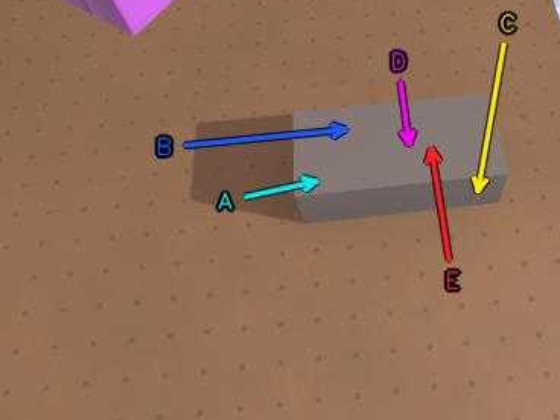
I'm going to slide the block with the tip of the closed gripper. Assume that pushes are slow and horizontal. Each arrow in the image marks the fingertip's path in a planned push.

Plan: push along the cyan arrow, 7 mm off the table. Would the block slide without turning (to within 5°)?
Yes.
